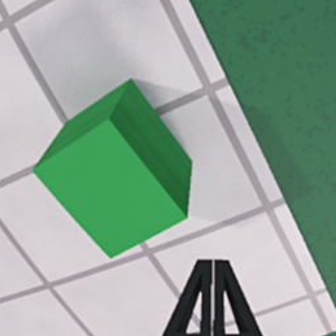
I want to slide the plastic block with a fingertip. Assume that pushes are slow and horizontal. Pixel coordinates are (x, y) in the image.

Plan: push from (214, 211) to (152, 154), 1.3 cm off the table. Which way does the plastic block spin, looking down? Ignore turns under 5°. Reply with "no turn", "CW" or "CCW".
CCW
